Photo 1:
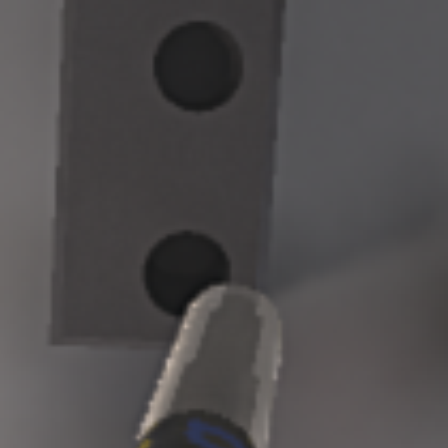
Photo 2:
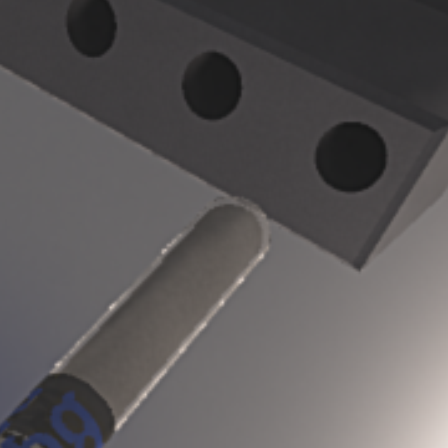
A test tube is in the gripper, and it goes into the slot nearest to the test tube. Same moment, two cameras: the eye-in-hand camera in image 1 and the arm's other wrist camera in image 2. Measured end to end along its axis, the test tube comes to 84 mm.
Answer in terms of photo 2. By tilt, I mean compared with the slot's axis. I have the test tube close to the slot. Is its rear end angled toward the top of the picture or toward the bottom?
Bottom
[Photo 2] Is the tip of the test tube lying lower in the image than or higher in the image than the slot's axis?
higher
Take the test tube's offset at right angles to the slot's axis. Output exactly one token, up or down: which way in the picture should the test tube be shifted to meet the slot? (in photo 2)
down
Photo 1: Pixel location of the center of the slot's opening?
(187, 274)
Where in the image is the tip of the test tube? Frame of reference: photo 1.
(233, 329)
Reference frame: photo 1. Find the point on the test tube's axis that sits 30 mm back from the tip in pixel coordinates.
(208, 424)
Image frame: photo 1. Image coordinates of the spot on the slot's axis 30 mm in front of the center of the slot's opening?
(191, 314)
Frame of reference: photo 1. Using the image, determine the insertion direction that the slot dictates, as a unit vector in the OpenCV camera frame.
[0.02, -0.16, 0.99]
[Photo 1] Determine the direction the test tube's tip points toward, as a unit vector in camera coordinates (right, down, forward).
[0.14, -0.25, 0.96]
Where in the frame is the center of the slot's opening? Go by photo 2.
(350, 157)
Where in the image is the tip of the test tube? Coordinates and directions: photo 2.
(237, 227)
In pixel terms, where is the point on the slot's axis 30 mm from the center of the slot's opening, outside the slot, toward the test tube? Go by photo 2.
(259, 227)
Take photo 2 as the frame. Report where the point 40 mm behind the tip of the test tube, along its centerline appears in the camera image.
(83, 400)
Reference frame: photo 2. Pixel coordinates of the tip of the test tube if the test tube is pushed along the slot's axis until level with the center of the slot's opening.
(361, 133)
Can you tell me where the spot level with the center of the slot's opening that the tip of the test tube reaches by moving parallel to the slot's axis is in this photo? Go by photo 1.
(219, 274)
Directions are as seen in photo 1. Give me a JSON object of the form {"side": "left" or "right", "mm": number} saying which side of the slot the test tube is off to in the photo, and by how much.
{"side": "right", "mm": 4}
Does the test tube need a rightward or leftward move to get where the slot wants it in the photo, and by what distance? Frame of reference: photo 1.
Leftward, 4 mm
